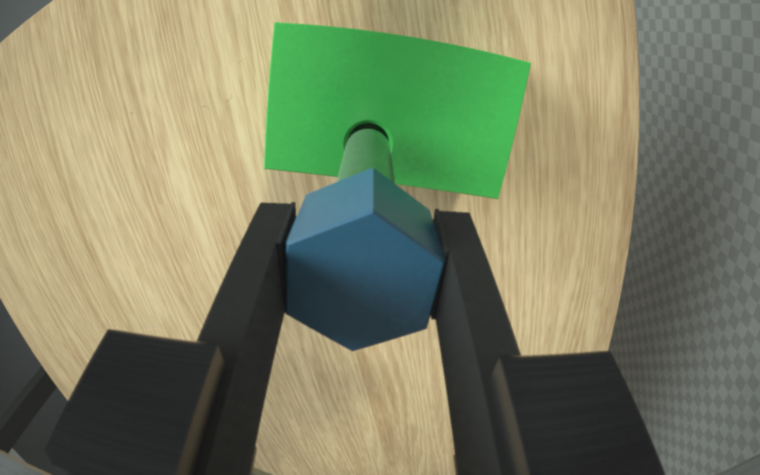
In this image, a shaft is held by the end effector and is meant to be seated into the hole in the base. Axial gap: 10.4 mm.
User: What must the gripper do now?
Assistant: It's lined up and straight, so slide it straight in.
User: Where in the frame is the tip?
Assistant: (367, 150)
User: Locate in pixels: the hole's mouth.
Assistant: (368, 144)
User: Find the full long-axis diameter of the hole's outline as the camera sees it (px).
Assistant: 43
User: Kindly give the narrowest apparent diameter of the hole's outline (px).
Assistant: 41
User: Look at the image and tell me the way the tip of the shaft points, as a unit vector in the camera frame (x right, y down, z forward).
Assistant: [-0.02, -0.47, 0.88]
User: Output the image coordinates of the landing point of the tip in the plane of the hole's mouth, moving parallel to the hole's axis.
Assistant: (368, 144)
